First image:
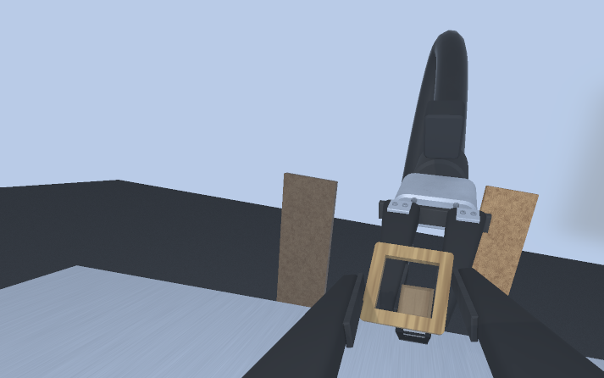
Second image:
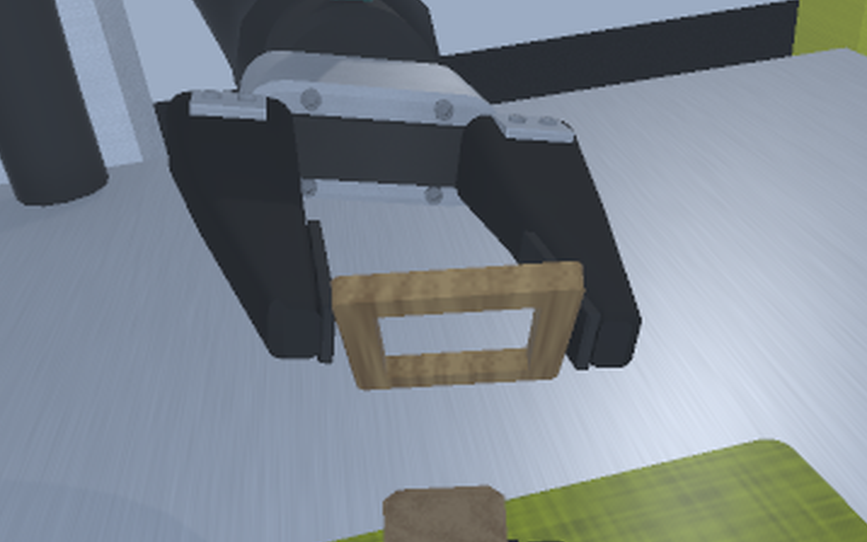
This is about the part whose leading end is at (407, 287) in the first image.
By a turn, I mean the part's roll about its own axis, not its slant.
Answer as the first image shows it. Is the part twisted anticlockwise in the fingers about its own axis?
no

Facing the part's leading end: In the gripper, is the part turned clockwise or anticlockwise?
anticlockwise

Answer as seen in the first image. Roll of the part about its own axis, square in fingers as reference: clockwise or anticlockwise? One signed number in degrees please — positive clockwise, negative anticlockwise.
13

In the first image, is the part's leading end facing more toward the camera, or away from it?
away
